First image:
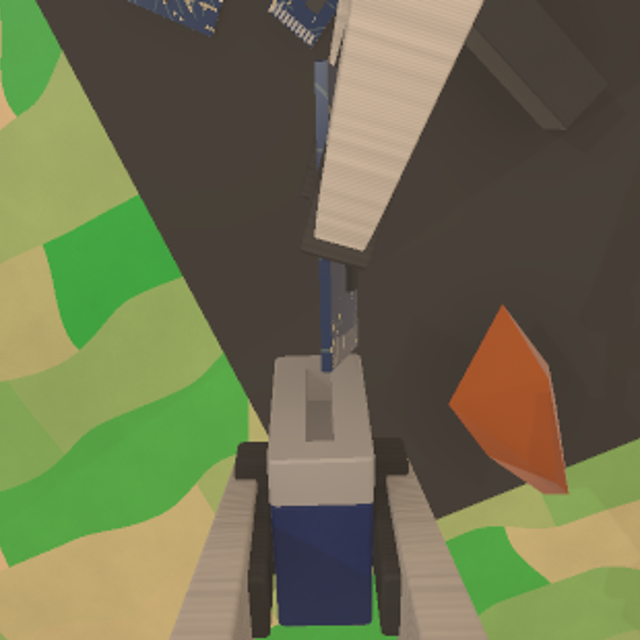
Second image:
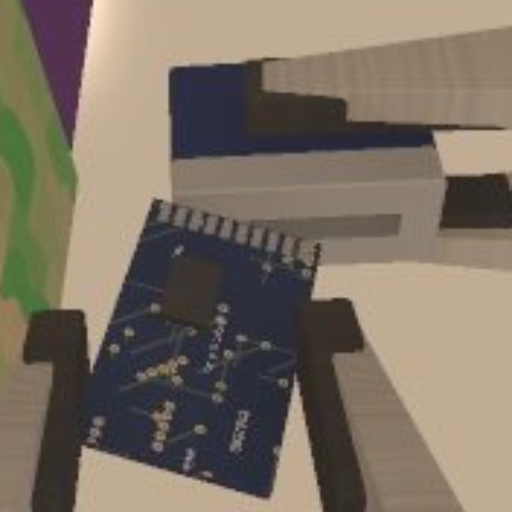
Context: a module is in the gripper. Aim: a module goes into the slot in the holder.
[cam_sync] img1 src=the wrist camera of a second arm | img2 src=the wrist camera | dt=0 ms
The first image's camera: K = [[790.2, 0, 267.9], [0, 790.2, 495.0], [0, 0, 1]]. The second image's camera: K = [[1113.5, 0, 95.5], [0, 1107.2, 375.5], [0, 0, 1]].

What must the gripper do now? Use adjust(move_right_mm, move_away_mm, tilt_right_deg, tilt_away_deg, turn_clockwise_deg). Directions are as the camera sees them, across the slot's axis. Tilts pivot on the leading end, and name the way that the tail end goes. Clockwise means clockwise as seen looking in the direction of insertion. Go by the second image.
adjust(8.7, 4.6, 13, 2, -12)
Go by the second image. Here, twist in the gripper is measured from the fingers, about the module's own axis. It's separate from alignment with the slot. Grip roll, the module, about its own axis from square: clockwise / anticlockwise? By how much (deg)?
Clockwise, 12 degrees
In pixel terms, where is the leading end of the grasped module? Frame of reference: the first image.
[341, 358]
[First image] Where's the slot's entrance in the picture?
[318, 400]
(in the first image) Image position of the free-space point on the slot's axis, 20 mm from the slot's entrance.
[315, 266]
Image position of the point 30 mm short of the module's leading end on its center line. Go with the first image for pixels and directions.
[338, 148]
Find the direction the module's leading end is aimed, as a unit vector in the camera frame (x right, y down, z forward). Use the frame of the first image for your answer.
[0.04, 0.94, 0.34]
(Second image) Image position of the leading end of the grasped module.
[236, 224]
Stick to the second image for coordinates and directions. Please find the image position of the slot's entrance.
[305, 229]
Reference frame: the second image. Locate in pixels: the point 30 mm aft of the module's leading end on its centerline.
[187, 399]
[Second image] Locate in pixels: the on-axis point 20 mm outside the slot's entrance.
[321, 339]
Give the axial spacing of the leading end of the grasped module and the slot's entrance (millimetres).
3 mm
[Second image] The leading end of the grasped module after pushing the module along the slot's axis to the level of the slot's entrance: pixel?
[235, 211]
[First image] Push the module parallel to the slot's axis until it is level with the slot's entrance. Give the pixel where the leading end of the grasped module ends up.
[341, 374]
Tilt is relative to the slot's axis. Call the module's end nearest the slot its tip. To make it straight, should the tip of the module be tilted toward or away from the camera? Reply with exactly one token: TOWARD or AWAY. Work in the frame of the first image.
AWAY
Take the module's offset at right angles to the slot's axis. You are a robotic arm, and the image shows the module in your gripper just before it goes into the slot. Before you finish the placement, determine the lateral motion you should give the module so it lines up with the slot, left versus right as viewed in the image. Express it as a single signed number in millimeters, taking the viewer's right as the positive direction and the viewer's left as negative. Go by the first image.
-3 mm
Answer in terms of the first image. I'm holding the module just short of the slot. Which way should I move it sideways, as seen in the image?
Left.
